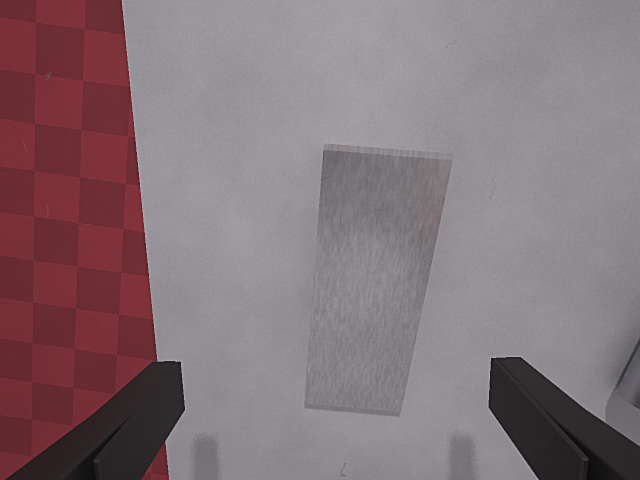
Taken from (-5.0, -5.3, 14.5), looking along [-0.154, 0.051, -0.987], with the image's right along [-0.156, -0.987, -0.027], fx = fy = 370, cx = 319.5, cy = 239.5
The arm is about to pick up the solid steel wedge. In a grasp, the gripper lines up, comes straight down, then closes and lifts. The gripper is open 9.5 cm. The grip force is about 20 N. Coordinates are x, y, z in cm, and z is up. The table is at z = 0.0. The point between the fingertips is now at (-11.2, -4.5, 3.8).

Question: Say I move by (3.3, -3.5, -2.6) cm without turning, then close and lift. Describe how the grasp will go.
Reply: It's held firmly, and lifts cleanly.

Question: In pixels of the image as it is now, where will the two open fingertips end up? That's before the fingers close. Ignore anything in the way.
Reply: (283, 250) and (548, 245)

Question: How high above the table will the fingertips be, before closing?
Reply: 1.3 cm

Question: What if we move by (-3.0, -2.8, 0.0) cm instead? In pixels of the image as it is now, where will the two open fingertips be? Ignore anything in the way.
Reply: (286, 459) and (586, 458)

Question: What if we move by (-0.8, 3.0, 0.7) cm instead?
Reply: (85, 434) and (399, 432)
